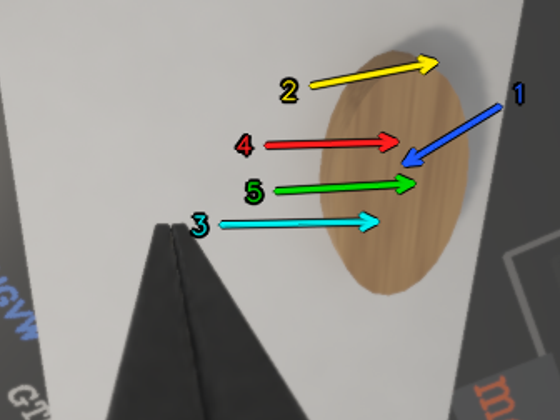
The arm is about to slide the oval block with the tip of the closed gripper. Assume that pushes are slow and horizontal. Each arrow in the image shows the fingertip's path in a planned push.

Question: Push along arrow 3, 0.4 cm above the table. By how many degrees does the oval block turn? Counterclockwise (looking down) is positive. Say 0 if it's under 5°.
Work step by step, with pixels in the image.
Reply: The push goes from (222, 224) to (375, 221).
In the image, it goes mostly right.
The center of mass is at (390, 178). Projected to the push's height, it's at (386, 173).
The push's line passes below the center of mass.
Pushing right, below the center of mass, turns it counterclockwise.
Answer: 25
